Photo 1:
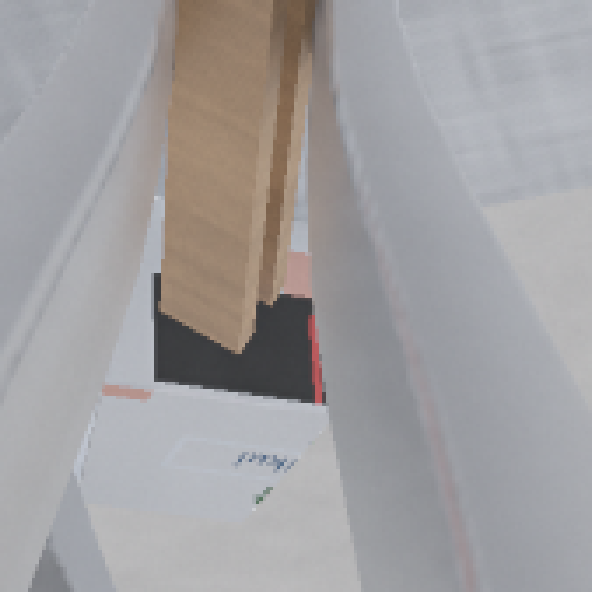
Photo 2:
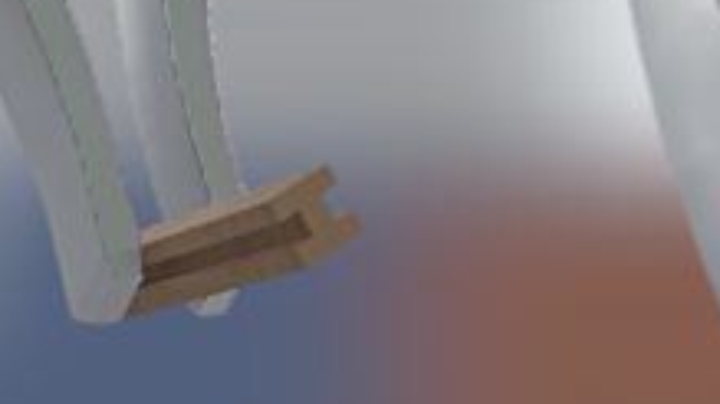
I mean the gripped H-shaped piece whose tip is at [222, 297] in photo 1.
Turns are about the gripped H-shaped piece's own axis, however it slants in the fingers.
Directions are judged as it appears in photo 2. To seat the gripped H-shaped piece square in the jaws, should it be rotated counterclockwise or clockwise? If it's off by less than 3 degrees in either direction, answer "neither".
clockwise
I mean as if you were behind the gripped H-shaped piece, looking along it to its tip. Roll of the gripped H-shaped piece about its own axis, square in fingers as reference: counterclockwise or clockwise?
clockwise
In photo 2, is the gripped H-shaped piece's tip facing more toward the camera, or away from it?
toward
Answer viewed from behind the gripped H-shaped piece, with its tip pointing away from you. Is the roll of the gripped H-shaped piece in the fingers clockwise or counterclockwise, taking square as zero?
clockwise
